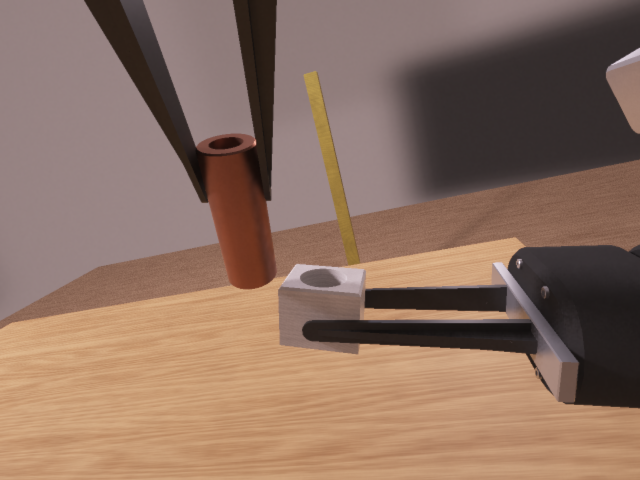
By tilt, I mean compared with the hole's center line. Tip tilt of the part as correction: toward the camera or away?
As correction, the tip should be tilted 17° toward the camera.
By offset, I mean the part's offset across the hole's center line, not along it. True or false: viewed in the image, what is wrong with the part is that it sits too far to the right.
False
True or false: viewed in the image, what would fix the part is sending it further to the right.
True
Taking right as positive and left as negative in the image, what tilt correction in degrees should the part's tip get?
-5°
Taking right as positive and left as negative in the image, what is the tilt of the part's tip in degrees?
5°
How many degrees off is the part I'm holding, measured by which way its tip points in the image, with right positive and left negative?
5°
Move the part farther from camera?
Yes
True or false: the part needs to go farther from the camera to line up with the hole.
True
